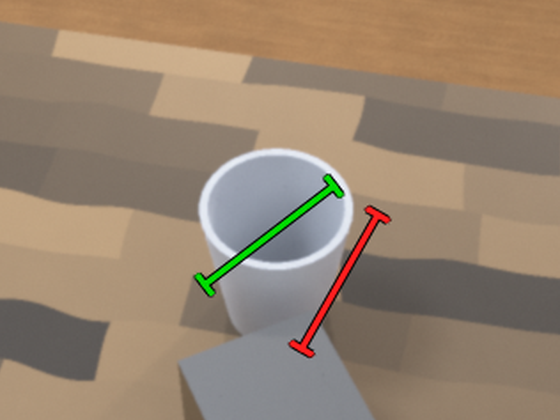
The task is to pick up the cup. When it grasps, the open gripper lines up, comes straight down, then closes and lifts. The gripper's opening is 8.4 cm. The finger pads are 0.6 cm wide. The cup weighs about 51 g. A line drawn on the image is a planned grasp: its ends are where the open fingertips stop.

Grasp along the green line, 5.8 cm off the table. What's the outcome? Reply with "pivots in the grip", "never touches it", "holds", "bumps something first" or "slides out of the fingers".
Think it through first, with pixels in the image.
Open fingertips: (204, 284) and (333, 186)
Way in: clear.
The fingers overlap it by 2.2 cm from their tips.
Width at the pads: 6.9 cm
Once gripped, the pads press on it head-on.
Weight: about 51 g
Center of mass: (276, 261), 0.3 cm horizontally from the middle of where it's gripped
The pads can hold that.
Answer: holds
